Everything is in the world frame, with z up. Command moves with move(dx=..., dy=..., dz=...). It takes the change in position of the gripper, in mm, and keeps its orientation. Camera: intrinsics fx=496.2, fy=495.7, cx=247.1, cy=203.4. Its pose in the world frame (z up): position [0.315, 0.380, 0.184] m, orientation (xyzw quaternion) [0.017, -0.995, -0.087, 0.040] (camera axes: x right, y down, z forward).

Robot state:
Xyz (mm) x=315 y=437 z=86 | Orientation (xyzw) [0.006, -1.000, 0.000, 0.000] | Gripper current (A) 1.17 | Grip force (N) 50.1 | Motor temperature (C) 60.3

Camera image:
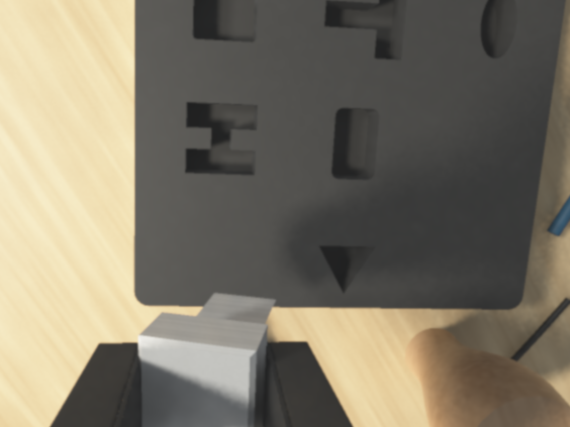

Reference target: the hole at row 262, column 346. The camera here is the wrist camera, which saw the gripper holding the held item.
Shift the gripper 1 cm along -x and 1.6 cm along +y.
move(dx=-10, dy=16, dz=0)
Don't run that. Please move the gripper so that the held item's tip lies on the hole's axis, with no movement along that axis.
move(dx=-37, dy=-6, dz=0)
